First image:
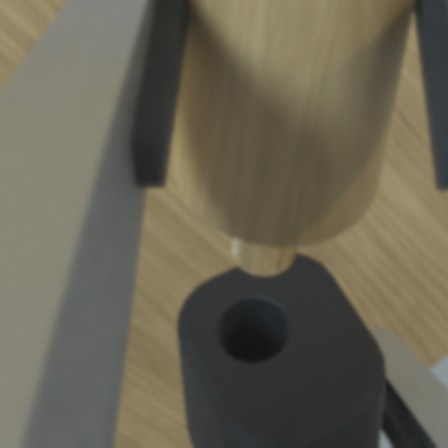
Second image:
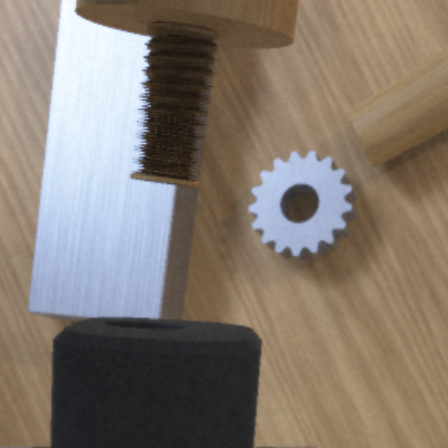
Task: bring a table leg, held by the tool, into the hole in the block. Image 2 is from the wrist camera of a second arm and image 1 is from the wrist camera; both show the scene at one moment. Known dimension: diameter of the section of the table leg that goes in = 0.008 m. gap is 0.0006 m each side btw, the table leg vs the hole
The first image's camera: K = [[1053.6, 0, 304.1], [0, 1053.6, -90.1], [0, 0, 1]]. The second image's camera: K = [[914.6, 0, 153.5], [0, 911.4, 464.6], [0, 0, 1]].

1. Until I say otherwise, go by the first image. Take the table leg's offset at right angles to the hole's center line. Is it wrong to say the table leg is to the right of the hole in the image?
No

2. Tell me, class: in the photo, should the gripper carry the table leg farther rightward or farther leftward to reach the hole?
It should carry it farther leftward.

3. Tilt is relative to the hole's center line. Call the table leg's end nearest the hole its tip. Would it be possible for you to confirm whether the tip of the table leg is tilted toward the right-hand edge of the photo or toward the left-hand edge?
It is tilted toward the left-hand edge.

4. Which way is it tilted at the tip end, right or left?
left
